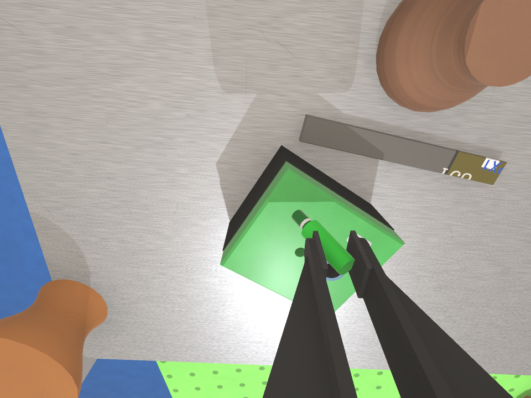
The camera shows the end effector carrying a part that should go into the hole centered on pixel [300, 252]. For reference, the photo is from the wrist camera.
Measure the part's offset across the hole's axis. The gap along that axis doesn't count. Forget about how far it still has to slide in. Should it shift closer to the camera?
No

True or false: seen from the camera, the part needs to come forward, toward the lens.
False

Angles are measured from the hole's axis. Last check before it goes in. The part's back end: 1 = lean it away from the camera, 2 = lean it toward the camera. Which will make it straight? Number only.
2

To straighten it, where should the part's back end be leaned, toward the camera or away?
It should be leaned toward the camera.

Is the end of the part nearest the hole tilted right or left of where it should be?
left

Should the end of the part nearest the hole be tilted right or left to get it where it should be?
right
